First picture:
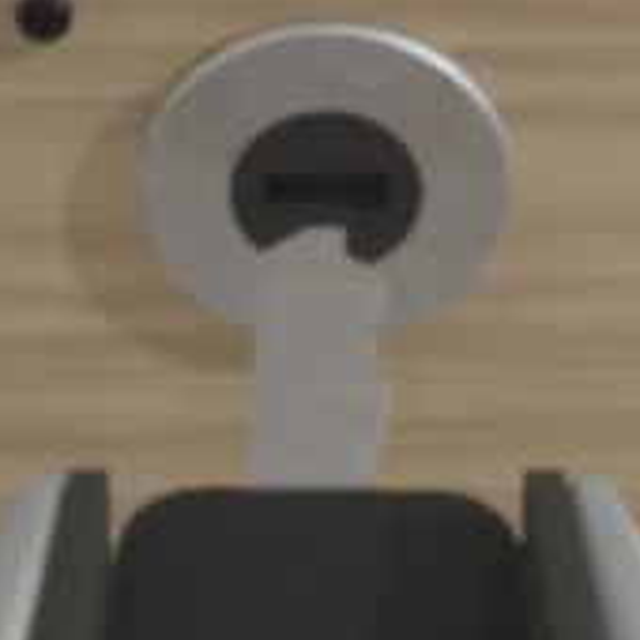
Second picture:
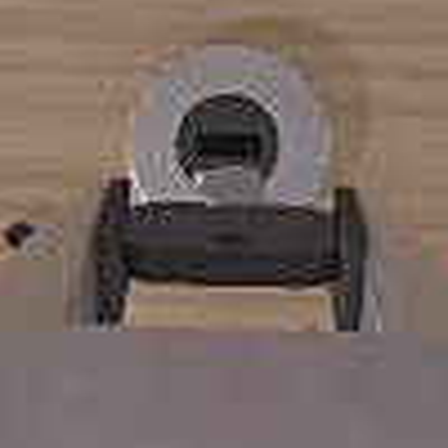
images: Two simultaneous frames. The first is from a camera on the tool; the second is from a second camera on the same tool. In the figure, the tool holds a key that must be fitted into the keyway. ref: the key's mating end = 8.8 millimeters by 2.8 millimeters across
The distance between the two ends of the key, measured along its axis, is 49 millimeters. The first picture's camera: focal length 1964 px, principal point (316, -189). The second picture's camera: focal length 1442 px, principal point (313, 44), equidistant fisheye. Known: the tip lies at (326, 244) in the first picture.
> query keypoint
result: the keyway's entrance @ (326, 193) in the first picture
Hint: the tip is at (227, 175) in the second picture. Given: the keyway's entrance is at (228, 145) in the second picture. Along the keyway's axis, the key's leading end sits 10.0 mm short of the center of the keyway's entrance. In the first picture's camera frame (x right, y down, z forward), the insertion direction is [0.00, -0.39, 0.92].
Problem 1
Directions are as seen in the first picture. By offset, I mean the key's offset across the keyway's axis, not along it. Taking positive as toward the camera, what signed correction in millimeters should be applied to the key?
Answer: -2.5 mm

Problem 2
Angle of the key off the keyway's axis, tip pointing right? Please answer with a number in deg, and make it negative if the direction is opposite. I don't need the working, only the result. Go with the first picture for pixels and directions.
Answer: 1

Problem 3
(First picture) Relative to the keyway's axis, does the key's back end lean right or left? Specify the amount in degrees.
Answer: 1° left
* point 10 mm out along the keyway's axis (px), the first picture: (326, 273)
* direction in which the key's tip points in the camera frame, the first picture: [0.02, -0.39, 0.92]
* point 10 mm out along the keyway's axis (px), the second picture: (227, 157)
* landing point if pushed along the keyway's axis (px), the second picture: (227, 162)
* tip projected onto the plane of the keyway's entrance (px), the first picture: (325, 166)
